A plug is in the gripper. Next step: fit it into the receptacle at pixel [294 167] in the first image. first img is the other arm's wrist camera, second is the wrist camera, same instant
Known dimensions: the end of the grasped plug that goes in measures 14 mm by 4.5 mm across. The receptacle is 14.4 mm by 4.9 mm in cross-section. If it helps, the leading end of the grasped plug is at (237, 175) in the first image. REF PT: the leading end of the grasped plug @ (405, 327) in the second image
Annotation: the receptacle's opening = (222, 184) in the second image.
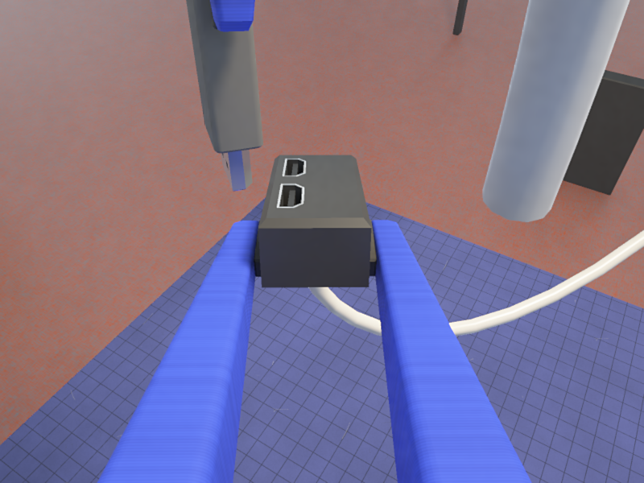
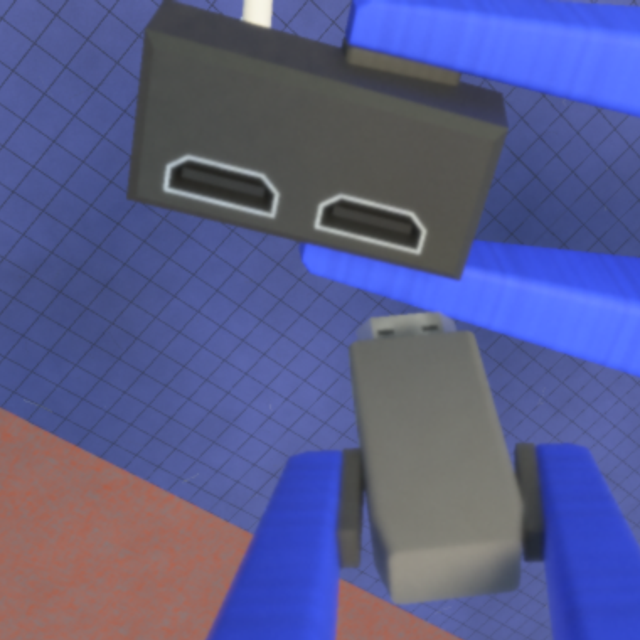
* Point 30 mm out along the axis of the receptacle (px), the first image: (292, 48)
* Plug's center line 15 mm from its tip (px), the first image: (229, 107)
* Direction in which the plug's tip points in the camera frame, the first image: [0.02, 0.84, 0.55]
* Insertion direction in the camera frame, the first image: [0.00, 0.90, 0.44]
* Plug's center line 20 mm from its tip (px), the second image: (422, 411)
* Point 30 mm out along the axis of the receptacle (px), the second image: (187, 286)
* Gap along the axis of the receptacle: 7.5 mm
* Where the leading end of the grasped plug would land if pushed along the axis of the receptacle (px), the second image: (405, 302)
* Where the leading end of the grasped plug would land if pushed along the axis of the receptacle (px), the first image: (240, 208)
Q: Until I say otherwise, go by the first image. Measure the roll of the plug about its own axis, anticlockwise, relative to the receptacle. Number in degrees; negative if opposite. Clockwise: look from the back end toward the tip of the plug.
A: 17
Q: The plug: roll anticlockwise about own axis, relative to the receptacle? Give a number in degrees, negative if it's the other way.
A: 17
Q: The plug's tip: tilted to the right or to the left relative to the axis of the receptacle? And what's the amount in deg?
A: 2° right
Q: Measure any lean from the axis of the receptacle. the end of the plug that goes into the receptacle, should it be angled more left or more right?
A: left
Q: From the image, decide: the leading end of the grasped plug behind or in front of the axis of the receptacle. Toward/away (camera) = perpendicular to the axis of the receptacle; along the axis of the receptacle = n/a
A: In front
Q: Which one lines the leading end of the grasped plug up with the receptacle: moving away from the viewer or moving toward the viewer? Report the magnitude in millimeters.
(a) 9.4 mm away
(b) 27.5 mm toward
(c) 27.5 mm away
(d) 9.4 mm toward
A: c
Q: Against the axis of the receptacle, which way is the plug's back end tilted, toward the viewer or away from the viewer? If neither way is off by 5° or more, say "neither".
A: Toward
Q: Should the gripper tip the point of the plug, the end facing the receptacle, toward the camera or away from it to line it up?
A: Toward the camera
